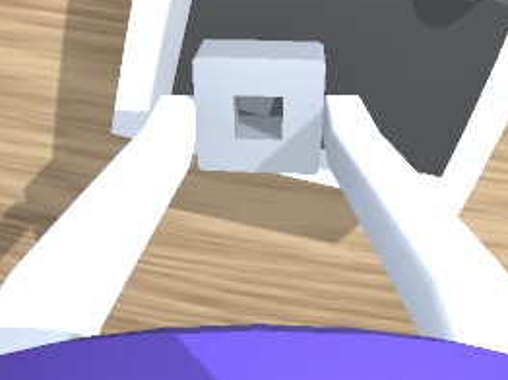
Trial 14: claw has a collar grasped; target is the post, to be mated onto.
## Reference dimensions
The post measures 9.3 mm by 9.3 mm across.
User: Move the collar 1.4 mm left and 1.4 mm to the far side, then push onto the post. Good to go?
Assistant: Not yet. Swing the collar's tail end 2 degrees right, pivoting on its leading end. Twist it 15 degrees clockwise, as seen from its tail end. Then make that move, and slide it straight on.

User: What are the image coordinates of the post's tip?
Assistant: (256, 98)

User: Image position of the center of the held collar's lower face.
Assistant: (261, 95)

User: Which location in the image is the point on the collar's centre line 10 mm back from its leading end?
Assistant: (259, 112)

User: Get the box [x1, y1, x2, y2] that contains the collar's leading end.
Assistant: [201, 38, 323, 149]

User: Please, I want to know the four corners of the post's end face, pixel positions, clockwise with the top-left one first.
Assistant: (244, 79), (277, 87), (268, 116), (236, 108)

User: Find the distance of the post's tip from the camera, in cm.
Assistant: 15.5 cm

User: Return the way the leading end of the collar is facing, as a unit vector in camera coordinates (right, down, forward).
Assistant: [0.07, -0.47, 0.88]

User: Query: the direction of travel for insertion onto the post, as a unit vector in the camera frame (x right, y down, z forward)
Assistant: [0.03, -0.48, 0.87]

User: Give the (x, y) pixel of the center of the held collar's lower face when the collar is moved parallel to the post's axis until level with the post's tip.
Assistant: (262, 94)

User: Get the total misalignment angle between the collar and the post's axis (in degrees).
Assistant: 3
